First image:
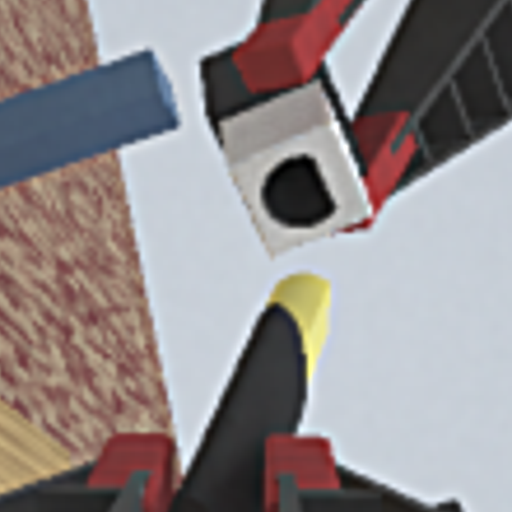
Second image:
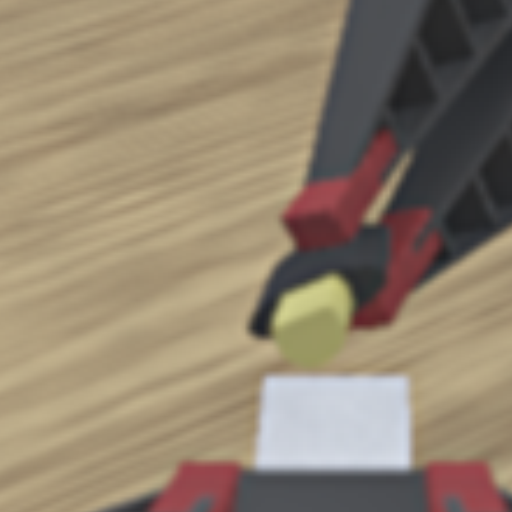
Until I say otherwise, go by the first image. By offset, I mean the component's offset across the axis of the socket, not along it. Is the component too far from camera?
Yes
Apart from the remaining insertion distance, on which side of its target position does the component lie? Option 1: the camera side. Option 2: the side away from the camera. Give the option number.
2
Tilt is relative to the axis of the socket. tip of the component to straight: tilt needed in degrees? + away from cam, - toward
+2°
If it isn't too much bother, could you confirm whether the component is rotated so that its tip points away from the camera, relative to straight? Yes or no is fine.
No
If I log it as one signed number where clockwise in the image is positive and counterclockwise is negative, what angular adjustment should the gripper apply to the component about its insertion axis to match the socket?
-24°
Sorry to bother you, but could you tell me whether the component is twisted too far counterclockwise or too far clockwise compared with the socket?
Clockwise
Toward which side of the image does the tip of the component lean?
Right
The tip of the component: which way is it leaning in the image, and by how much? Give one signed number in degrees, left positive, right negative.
-22°
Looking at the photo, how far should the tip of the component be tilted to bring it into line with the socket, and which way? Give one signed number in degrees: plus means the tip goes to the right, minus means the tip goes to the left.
-22°
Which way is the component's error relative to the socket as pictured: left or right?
Left
